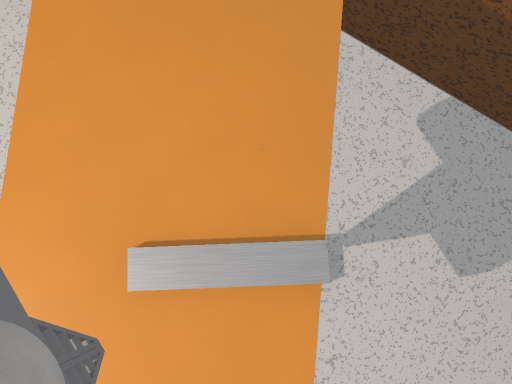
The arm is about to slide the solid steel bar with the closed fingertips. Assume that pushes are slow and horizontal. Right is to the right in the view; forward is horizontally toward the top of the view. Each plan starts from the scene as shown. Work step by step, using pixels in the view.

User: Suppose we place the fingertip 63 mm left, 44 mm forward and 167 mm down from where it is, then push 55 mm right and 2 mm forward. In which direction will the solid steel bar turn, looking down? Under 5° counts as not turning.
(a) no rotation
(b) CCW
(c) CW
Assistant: Center of mass: [228, 265]
Path: [81, 271] to [142, 268]
The line of the push goes through the center of mass.
That leaves almost no lever to turn it.
Answer: a

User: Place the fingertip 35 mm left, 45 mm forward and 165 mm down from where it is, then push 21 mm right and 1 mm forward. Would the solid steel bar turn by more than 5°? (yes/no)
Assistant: Center of mass: [228, 265]
Path: [111, 269] to [134, 268]
The line of the push goes through the center of mass.
That leaves almost no lever to turn it.
Answer: no

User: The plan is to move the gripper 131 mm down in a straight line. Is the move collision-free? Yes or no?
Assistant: Path of the gripper's tip: [92, 350] to [140, 325]
Height above the table: 172 mm to 41 mm
Nothing is in the way.
Answer: Yes
